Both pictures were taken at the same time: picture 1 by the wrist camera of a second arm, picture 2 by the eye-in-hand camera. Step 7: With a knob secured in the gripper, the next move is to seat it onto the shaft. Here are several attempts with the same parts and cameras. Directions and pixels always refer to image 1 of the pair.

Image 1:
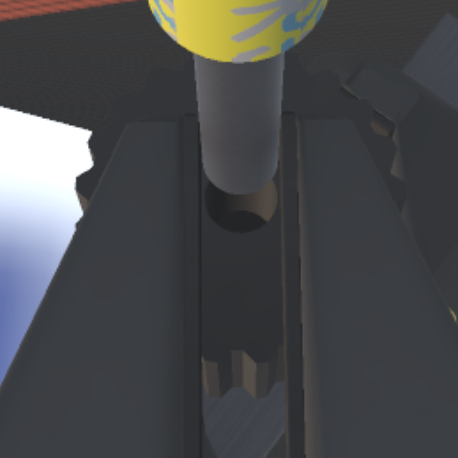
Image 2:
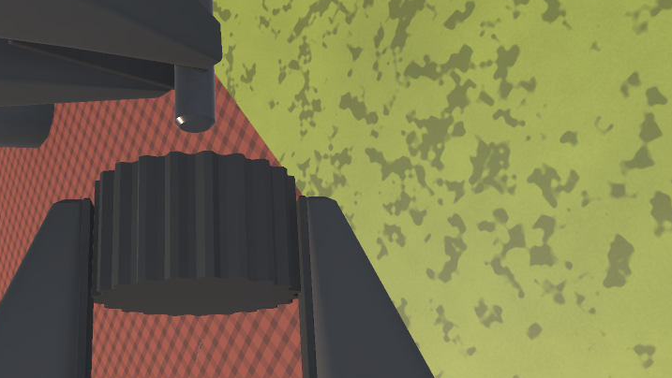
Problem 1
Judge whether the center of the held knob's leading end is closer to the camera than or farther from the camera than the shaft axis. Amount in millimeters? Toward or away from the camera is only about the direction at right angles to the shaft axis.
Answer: 0.0 mm

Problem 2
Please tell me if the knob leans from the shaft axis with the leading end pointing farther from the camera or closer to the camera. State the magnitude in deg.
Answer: 0°
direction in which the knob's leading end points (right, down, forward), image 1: [0.02, -0.38, -0.92]

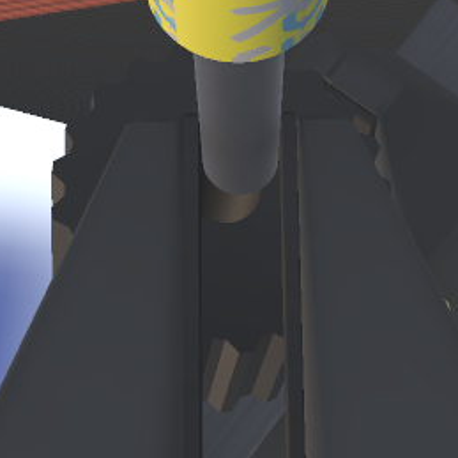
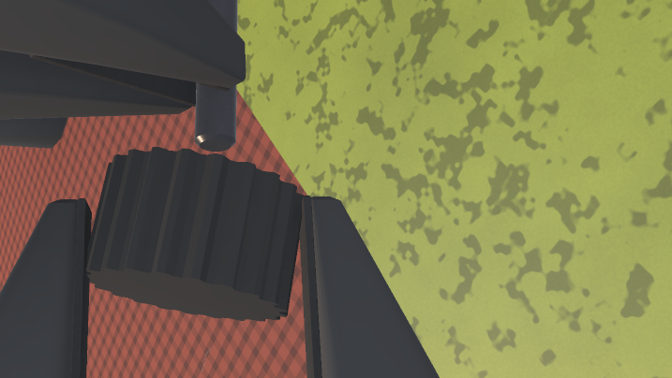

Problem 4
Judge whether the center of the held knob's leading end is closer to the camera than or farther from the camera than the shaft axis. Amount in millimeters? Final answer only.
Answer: closer, 0.2 mm

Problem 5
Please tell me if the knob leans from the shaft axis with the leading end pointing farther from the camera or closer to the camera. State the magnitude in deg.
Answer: farther, 7°
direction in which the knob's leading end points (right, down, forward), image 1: [0.13, -0.49, -0.86]

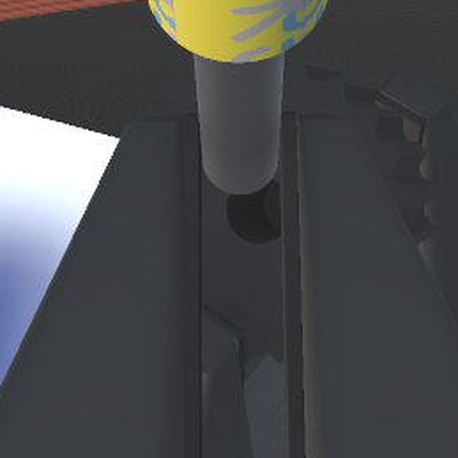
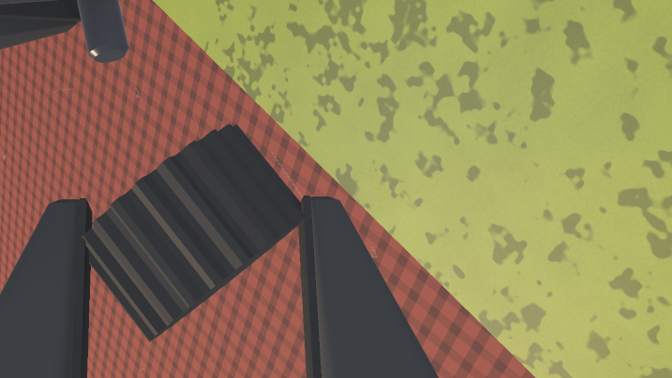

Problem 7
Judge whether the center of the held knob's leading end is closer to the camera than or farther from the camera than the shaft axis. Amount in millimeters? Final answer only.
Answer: farther, 2.6 mm

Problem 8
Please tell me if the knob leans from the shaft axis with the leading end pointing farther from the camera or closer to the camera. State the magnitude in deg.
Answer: closer, 20°
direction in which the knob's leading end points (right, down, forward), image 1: [-0.25, -0.04, -0.97]

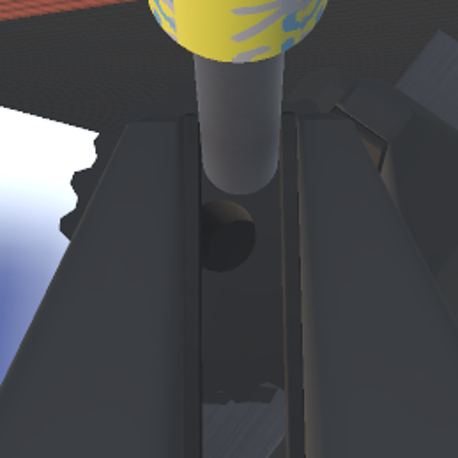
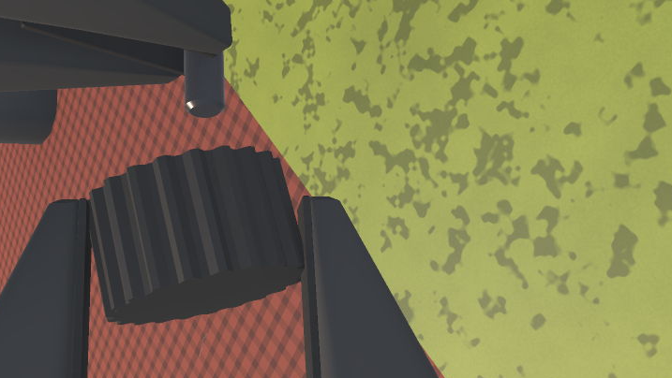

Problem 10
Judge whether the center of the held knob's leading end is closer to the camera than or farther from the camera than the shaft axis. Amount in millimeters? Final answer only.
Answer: closer, 2.7 mm

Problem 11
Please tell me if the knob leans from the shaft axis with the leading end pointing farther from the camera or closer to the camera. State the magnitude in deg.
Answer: closer, 9°
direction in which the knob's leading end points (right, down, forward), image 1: [-0.11, -0.23, -0.97]

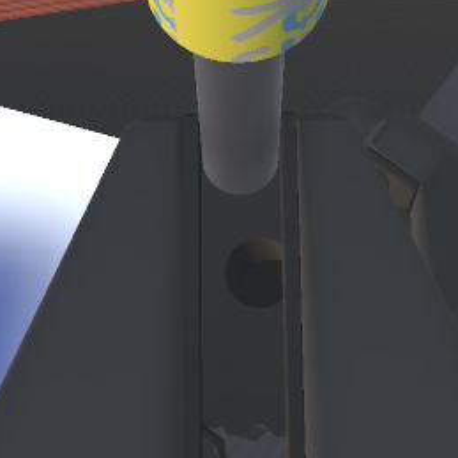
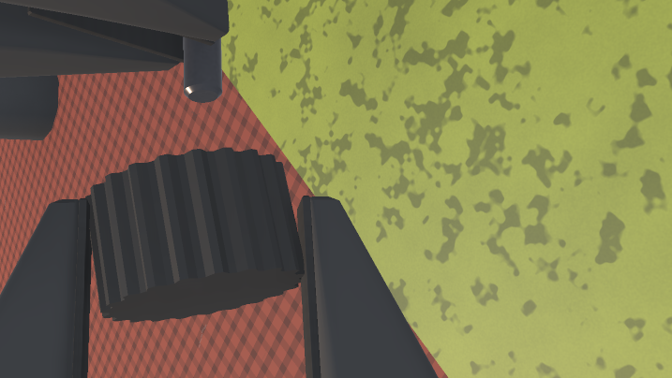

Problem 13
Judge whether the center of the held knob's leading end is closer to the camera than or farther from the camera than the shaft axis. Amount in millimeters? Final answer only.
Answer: closer, 5.1 mm

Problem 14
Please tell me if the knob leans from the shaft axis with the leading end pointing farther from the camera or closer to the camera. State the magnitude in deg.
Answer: closer, 7°
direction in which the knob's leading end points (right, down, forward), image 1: [-0.08, -0.26, -0.96]

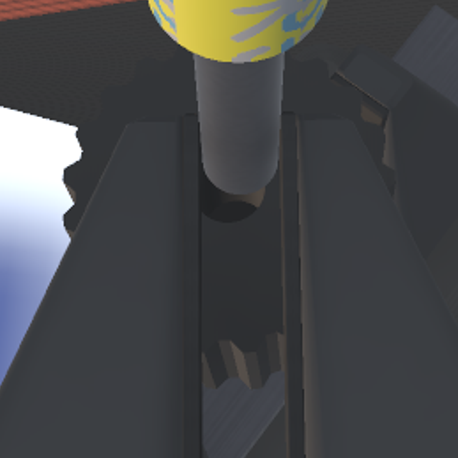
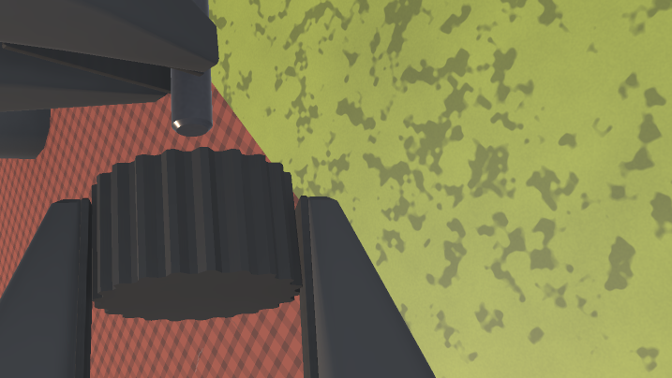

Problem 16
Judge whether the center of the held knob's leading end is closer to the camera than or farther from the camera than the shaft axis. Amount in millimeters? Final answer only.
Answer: farther, 0.7 mm

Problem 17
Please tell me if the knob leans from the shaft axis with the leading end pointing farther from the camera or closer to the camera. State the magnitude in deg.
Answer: 0°
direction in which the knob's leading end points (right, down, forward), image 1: [-0.02, -0.38, -0.92]
